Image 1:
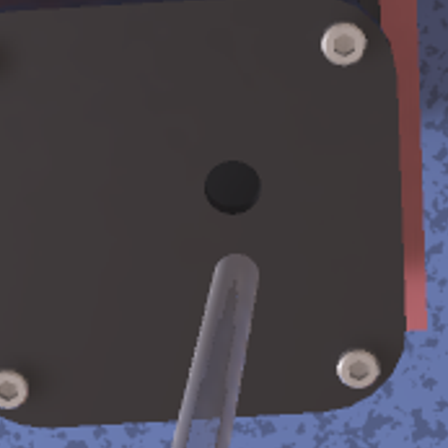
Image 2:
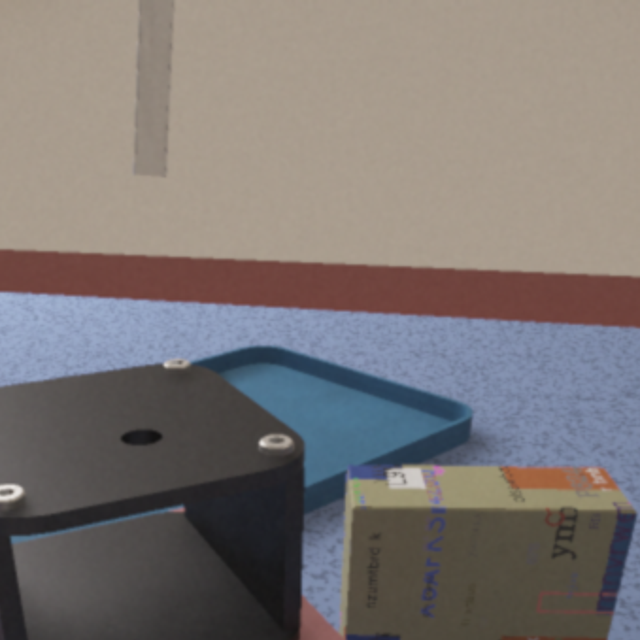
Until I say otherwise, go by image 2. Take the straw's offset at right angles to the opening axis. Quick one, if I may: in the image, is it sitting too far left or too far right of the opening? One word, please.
right

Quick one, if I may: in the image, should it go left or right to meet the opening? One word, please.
left

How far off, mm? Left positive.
-3.5 mm

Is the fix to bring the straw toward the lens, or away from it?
Toward the lens, 0.8 mm.

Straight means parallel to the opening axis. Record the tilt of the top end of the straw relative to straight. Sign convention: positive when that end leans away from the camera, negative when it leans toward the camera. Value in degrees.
5.1°

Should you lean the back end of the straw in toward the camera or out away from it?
toward

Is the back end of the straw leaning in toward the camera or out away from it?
away

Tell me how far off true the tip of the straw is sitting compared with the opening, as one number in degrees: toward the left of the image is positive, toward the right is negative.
6.3°

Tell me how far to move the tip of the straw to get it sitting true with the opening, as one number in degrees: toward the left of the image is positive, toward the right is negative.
-6.3°

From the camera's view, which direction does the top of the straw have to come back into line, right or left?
Left
